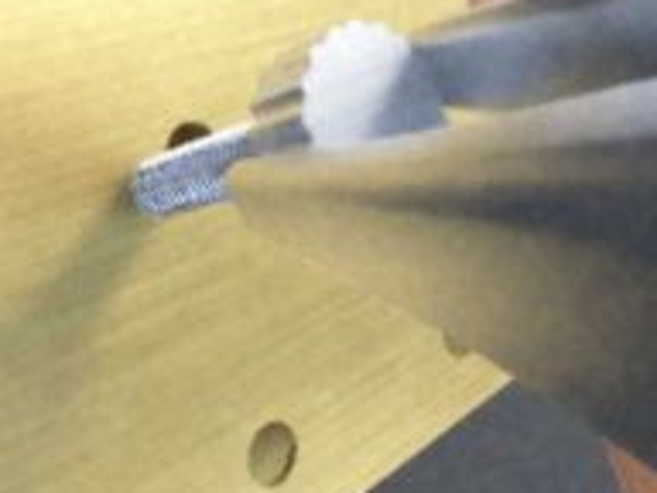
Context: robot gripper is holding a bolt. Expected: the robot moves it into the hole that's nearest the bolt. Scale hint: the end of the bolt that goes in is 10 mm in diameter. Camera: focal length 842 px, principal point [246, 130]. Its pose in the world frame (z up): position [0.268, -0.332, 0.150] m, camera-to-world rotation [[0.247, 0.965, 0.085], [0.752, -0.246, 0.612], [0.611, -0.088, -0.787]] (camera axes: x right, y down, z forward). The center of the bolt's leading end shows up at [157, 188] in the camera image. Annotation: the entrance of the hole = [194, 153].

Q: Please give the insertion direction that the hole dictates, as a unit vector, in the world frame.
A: [0.00, 0.00, -1.00]
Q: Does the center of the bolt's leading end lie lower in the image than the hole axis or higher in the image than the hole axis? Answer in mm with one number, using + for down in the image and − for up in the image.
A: 5.2
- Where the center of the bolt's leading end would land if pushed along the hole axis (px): [151, 188]
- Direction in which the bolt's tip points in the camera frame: [-0.59, 0.21, 0.78]
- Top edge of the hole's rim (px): [191, 120]
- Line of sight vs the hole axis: 34°
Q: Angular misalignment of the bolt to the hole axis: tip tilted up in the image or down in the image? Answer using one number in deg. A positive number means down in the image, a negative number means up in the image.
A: 7
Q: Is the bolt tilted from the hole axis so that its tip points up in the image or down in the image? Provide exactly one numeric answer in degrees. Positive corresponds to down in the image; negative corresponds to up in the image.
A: 7
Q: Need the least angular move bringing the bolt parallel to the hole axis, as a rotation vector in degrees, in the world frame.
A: [1, 7, 0]
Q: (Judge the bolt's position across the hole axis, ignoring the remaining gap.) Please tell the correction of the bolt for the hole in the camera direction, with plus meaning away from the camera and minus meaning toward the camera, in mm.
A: +9.0 mm
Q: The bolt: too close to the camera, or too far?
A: Too close
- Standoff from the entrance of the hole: 1.9 mm
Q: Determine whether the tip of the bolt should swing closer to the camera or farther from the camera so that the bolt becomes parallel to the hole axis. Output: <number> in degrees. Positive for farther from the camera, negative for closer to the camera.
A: 0
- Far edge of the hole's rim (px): [220, 151]
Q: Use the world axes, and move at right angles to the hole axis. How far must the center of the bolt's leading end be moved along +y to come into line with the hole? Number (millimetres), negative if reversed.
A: 9.9
